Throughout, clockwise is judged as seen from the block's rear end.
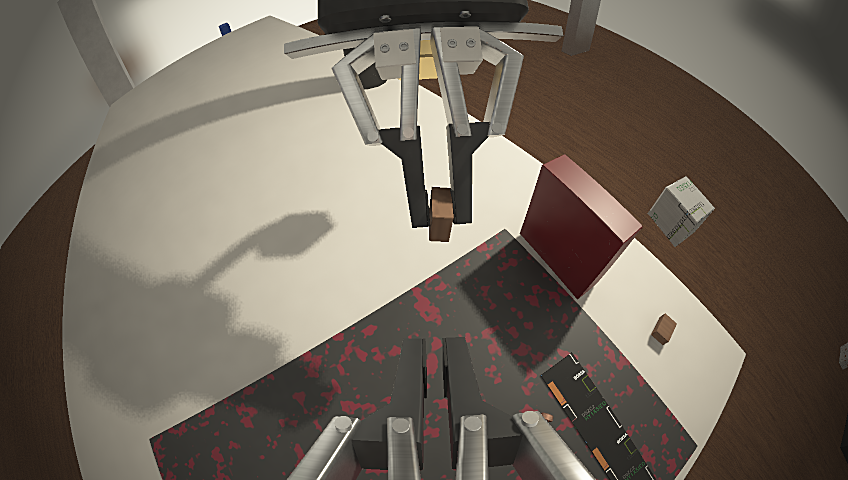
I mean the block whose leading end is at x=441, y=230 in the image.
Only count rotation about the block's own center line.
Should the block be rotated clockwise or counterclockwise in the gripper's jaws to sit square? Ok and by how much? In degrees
Clockwise, 7°
